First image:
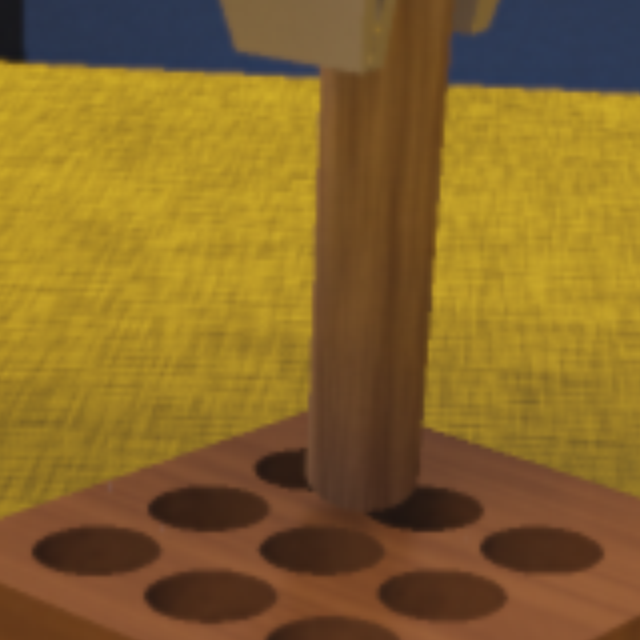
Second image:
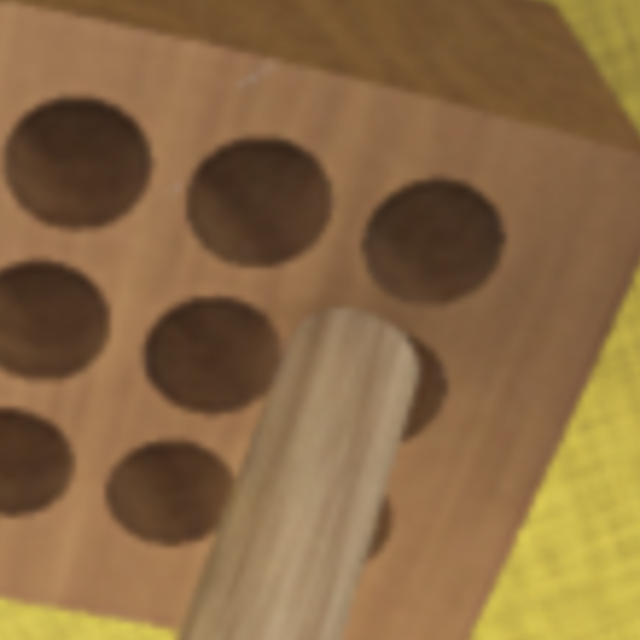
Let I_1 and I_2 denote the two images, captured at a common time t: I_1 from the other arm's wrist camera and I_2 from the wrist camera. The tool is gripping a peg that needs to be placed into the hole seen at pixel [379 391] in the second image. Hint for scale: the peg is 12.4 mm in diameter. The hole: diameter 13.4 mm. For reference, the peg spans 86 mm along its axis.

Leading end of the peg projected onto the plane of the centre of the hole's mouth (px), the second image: [347, 338]
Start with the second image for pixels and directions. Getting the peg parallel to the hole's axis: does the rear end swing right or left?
Right
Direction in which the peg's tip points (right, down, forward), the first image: [-0.09, 0.74, 0.66]
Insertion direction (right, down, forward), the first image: [-0.06, 0.93, 0.36]
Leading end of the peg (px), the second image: [351, 361]
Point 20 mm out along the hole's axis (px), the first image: [430, 338]
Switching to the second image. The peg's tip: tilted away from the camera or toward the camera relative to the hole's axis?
Toward
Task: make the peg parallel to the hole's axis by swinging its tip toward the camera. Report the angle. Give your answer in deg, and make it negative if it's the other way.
-6
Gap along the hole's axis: 4 mm
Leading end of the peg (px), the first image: [362, 473]
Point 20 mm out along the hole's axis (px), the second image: [405, 515]
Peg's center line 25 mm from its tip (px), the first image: [372, 294]
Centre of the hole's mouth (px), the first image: [423, 508]
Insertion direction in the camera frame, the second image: [-0.01, -0.61, 0.79]
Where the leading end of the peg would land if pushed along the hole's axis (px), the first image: [361, 508]
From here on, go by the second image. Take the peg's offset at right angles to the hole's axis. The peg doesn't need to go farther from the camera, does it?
Yes, it does.
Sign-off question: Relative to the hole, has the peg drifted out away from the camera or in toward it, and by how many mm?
In toward the camera, 7 mm
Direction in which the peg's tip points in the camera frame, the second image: [0.29, -0.71, 0.64]
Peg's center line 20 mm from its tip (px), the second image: [301, 514]
